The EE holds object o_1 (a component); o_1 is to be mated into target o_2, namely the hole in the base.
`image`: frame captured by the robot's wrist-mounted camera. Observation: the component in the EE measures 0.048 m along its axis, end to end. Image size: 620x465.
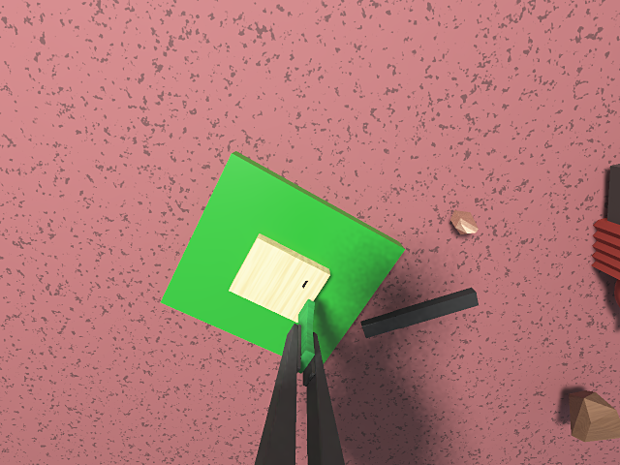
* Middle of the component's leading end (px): (306, 302)
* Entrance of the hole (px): (304, 284)
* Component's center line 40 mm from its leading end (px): (304, 349)
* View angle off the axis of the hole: 29°
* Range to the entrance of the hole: 19.2 cm
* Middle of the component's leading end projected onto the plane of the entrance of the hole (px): (306, 289)
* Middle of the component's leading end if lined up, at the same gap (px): (305, 296)
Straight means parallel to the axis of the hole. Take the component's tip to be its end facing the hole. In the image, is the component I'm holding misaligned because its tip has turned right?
Yes
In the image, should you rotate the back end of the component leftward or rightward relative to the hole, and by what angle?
Rightward, 2°
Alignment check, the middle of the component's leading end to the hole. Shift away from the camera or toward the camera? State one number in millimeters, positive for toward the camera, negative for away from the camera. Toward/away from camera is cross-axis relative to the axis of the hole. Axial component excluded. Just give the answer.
3.3
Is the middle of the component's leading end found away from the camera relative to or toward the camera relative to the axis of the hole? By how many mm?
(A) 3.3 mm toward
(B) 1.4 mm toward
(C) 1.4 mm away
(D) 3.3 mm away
D
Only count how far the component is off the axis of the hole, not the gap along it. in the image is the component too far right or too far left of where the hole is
too far right
